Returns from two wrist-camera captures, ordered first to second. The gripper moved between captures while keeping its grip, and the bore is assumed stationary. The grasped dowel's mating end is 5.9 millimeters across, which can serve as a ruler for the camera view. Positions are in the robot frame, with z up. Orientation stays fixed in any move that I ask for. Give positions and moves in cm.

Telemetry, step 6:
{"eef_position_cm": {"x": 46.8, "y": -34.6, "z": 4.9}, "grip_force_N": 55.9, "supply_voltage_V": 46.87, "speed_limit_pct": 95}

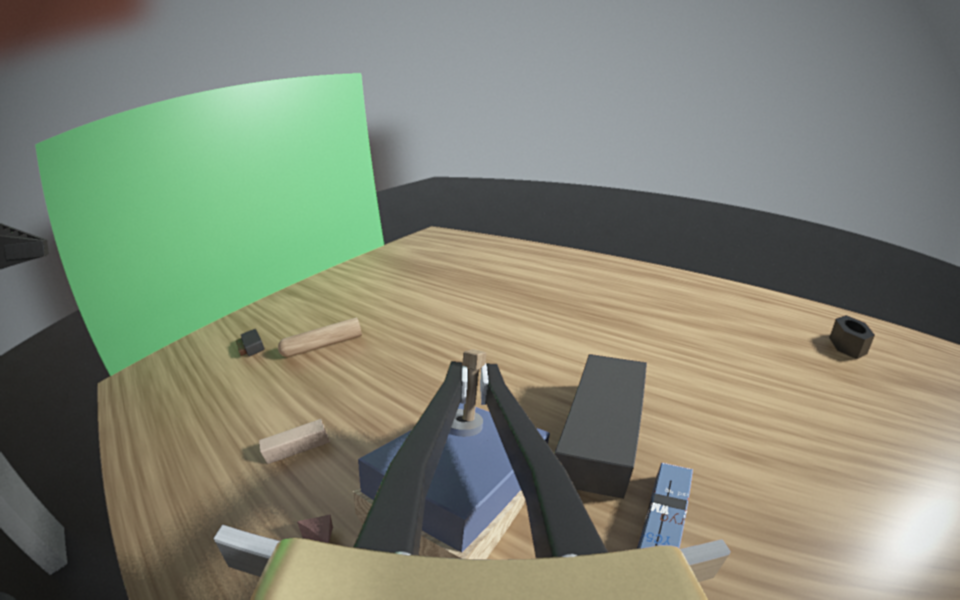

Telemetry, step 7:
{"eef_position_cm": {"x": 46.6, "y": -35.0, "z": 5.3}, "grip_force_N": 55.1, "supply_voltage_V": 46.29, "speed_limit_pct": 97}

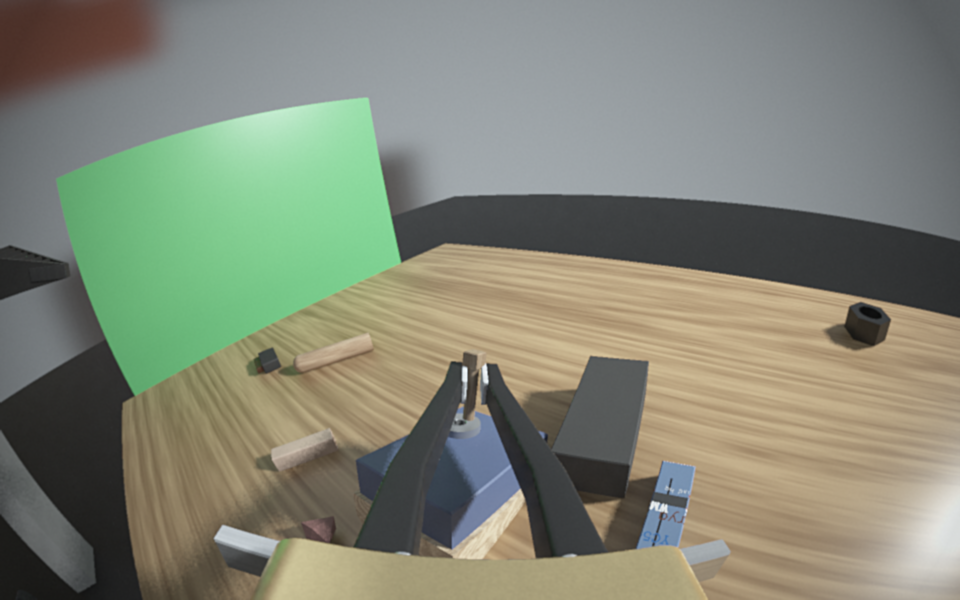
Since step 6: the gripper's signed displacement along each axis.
{"x": -0.2, "y": -0.4, "z": 0.4}
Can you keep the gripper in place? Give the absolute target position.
{"x": 46.6, "y": -35.0, "z": 5.3}
